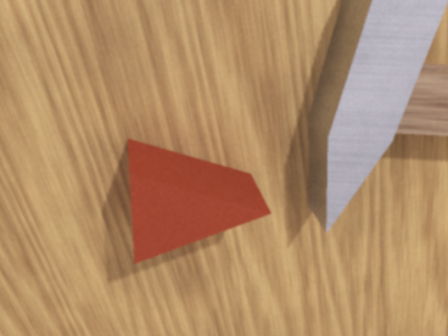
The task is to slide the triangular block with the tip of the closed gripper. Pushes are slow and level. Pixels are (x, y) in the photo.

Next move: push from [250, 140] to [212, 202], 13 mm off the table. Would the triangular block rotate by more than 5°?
Yes.
